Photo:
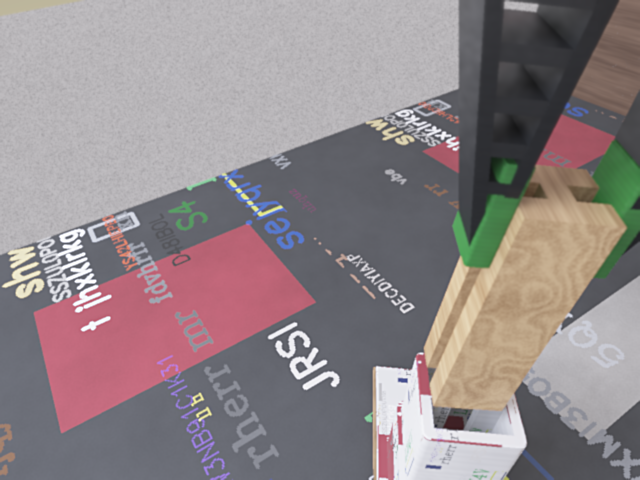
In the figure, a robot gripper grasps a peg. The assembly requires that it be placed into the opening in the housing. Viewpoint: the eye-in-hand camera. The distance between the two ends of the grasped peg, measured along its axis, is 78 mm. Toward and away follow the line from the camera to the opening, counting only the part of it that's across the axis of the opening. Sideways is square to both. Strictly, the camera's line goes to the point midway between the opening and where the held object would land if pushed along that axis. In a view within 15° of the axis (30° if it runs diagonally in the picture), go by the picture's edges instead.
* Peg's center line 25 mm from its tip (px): [484, 333]

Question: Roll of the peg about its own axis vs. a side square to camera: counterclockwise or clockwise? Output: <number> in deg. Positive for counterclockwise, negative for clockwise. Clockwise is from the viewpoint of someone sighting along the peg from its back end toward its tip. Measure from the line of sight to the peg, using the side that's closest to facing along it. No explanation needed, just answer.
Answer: 32
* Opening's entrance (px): [467, 396]

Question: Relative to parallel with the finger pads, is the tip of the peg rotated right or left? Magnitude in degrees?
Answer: 0°
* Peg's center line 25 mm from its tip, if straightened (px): [479, 332]
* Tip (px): [460, 378]

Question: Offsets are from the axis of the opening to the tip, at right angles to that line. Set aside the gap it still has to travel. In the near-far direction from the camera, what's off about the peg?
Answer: It's too far from the camera.
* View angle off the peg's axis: 38°
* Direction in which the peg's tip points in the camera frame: [-0.09, 0.74, 0.67]

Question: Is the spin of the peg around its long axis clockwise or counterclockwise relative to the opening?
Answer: Counterclockwise

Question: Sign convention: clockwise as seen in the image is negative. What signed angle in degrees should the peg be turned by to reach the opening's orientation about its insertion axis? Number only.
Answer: -3

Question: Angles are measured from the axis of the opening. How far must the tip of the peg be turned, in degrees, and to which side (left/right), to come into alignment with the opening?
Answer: 3 degrees, right
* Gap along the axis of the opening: 3 mm
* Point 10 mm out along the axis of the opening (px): [475, 379]
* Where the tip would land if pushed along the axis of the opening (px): [458, 383]
